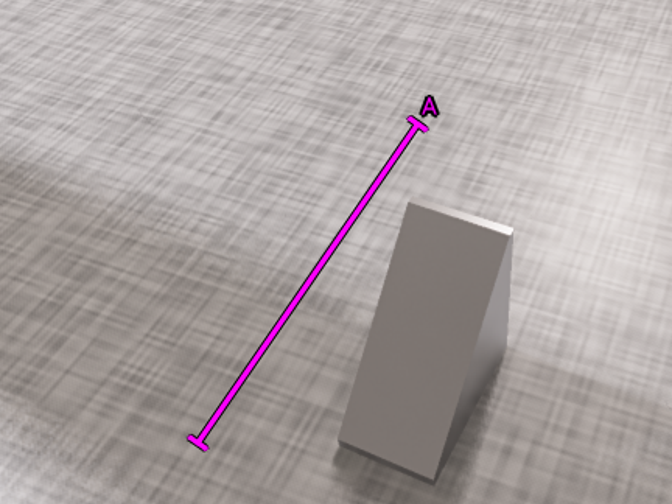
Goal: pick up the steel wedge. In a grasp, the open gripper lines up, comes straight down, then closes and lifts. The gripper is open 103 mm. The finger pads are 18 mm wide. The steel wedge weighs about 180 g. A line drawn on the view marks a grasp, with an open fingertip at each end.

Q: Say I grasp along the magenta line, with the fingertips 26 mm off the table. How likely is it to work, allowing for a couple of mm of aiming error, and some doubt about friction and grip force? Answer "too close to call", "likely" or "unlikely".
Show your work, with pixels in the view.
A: Open fingertips: (197, 442) and (417, 124)
Way in: clear.
Between the pads: nothing. They close 8 mm to the side of it.
Answer: unlikely
